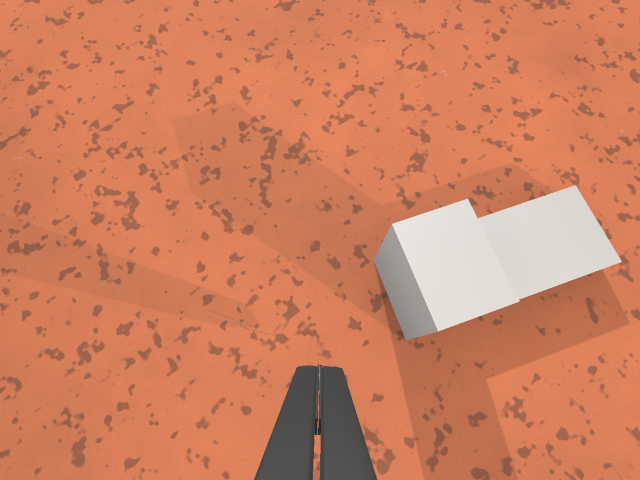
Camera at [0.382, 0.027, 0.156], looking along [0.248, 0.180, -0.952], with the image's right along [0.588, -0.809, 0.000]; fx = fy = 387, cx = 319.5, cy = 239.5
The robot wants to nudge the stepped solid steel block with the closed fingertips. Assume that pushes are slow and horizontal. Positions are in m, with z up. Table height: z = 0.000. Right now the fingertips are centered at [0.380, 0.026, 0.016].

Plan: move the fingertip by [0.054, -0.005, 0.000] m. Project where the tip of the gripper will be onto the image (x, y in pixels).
[415, 258]

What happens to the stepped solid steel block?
It slides, and turns clockwise by about 5° (seen from above).

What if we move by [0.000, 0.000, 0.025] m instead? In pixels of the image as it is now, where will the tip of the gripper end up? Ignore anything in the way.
[319, 373]

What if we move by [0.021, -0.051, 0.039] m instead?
[544, 430]

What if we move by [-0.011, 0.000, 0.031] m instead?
[294, 410]

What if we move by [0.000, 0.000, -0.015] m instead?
[319, 371]

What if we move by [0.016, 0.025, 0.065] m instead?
[267, 233]
